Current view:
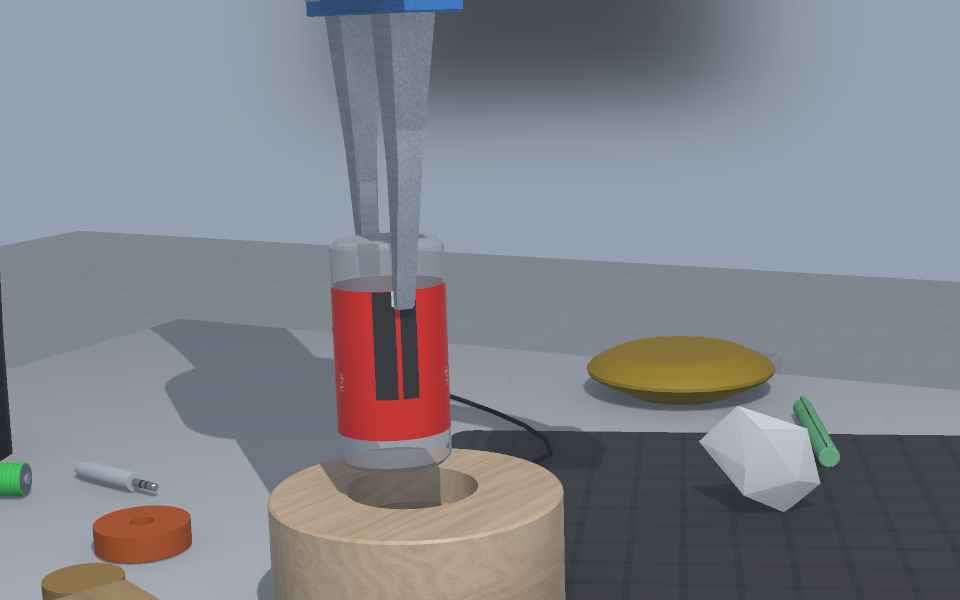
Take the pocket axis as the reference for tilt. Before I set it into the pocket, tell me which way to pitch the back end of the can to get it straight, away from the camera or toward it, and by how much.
Toward the camera by 2°
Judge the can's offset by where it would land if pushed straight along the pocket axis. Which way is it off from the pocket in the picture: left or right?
Left
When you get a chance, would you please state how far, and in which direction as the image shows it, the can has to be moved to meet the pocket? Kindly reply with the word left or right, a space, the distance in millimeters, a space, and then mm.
right 5 mm
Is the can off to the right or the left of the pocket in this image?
The left
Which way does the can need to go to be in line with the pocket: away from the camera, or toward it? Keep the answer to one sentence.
It needs to go away from the camera.
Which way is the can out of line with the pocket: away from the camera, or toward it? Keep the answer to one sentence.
It is out of line toward the camera.
